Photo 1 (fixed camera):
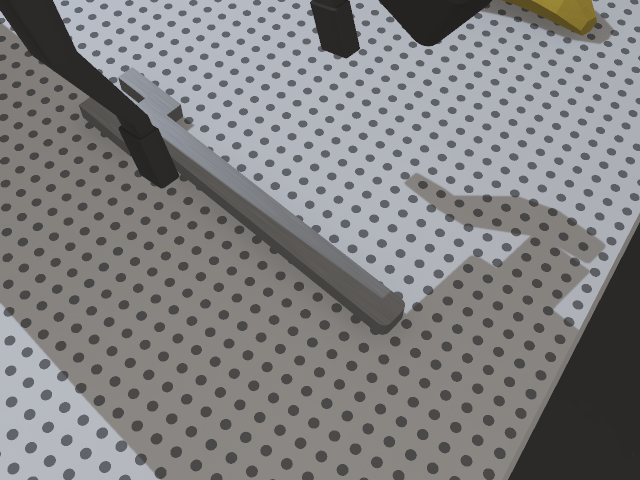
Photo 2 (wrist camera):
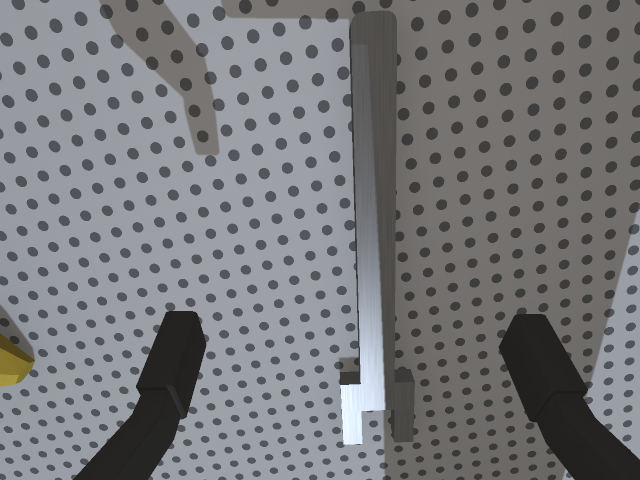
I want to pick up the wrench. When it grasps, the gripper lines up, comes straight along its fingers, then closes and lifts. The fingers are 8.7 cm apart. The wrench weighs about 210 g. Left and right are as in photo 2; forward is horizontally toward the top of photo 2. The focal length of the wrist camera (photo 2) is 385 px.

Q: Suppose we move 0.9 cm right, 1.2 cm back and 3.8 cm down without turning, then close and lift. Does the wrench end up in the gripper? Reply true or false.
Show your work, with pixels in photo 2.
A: Open fingertips: (257, 302) and (481, 304)
Their height above the table: 1.6 cm
Way in: clear.
Between the pads: nothing. They close 0.5 cm short of it.
Answer: false
